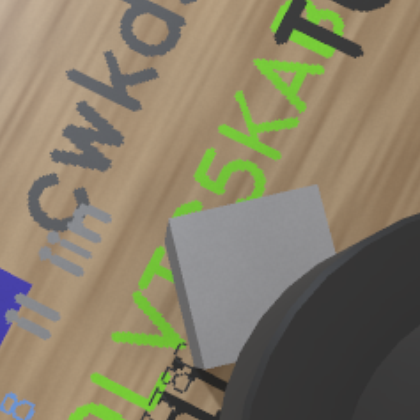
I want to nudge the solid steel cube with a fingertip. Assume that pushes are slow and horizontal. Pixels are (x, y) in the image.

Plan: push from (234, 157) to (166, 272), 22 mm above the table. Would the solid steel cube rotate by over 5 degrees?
Yes.
